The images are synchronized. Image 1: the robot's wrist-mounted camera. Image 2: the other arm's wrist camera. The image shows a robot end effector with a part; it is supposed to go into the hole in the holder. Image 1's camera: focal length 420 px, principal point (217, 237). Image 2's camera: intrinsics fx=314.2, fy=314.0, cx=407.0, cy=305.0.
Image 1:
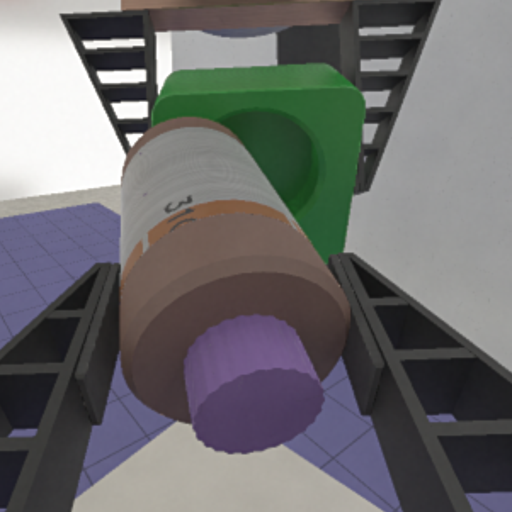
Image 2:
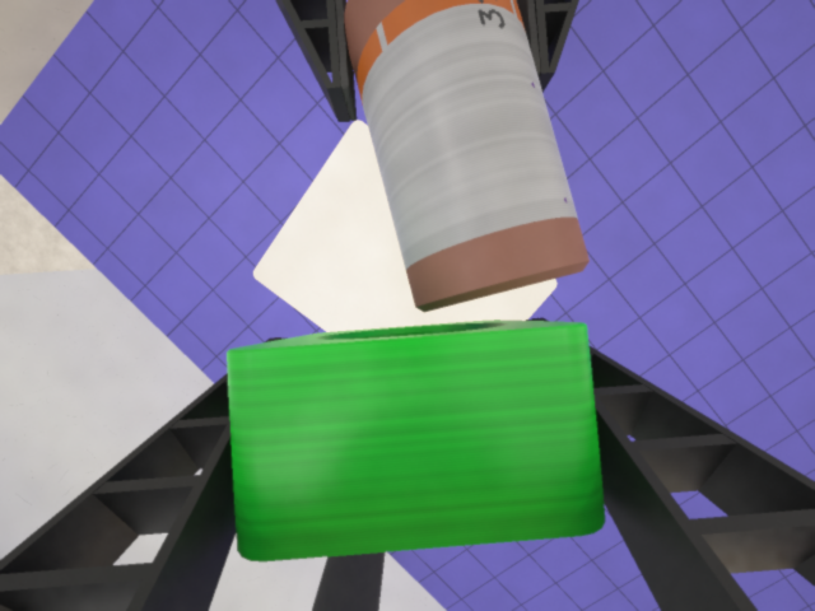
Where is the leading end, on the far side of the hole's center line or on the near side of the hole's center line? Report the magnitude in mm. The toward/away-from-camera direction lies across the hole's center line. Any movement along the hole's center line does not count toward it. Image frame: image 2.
Near side, 1 mm
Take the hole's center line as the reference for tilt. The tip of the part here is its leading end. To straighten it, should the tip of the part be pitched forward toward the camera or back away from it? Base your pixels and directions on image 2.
The tip should be pitched forward toward the camera.
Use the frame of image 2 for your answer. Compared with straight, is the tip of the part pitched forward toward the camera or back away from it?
The tip is pitched back away from the camera.
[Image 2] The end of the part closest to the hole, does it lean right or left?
It leans right.
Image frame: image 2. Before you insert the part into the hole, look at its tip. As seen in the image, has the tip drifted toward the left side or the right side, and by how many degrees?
The right side, 10 degrees
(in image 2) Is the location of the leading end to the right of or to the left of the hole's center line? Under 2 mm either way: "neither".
Right
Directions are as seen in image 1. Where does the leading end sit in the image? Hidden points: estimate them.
(187, 179)
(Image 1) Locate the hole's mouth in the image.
(254, 178)
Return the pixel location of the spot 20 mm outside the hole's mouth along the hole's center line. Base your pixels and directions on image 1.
(259, 203)
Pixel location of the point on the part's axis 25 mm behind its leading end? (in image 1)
(198, 214)
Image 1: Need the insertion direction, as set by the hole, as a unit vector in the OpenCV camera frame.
[-0.01, -0.55, 0.84]
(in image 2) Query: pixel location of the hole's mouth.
(411, 329)
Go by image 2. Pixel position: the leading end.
(497, 293)
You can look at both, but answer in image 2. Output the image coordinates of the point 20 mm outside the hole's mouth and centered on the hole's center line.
(405, 260)
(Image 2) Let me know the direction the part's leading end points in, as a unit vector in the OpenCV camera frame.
[0.25, 0.97, -0.04]
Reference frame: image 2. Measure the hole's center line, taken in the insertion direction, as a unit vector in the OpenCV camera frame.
[0.07, 1.00, -0.04]
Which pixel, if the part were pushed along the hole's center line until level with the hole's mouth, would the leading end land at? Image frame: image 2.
(500, 323)
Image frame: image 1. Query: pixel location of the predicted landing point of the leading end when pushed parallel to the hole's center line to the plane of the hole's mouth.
(188, 170)
